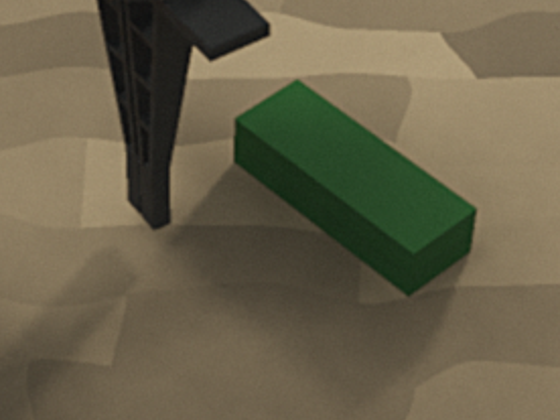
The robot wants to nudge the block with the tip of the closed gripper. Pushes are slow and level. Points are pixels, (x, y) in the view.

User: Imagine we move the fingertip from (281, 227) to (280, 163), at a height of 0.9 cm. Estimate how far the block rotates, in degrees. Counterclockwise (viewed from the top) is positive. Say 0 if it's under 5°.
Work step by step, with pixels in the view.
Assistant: In the view, it goes mostly up.
The center of mass is at (351, 184). Projected to the push's height, it's at (350, 189).
The push's line passes left of the center of mass.
Pushing up, left of the center of mass, turns it clockwise.
Answer: -12
